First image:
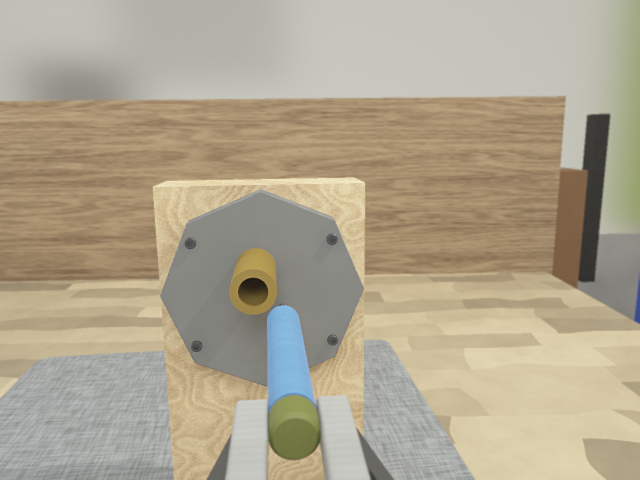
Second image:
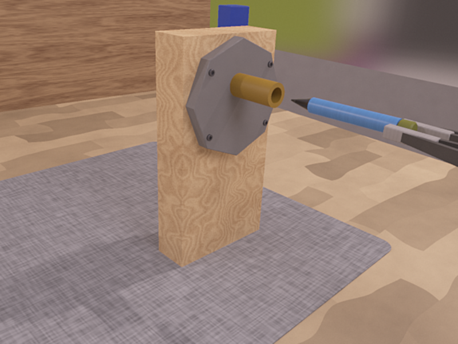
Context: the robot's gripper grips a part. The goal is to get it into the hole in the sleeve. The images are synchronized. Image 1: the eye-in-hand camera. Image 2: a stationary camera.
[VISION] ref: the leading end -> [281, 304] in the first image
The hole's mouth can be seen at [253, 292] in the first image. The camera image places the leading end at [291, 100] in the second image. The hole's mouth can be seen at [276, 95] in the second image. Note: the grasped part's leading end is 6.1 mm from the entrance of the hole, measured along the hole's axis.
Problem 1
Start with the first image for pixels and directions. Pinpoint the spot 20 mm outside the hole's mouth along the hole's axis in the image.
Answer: [251, 307]
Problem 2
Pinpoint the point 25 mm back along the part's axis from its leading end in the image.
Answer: [283, 325]
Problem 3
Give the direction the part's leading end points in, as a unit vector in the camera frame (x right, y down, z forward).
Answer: [-0.10, -0.18, 0.98]
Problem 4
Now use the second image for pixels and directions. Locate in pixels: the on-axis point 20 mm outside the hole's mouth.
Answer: [296, 100]
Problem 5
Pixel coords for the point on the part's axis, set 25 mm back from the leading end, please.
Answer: [317, 106]
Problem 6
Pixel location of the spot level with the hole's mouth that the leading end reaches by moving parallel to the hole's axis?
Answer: [285, 98]
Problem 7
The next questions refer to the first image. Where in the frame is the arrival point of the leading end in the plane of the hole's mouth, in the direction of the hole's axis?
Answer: [281, 300]
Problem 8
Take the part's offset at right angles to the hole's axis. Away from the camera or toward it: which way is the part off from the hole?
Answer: away
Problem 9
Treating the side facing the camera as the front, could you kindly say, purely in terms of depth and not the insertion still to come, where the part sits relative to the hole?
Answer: Behind it
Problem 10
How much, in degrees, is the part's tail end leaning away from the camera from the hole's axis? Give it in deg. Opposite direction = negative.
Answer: -1
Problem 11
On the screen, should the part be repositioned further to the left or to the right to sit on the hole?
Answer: It should be repositioned further to the left.
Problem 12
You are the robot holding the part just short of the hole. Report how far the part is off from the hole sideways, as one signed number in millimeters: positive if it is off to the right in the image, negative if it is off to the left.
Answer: +12 mm
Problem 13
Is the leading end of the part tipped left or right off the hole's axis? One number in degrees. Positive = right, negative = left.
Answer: -1
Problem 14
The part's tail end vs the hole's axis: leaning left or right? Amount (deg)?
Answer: 1° right
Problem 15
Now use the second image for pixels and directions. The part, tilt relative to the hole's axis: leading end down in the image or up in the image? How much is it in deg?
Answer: 1° down
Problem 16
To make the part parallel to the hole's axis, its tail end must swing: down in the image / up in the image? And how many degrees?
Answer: 1° down
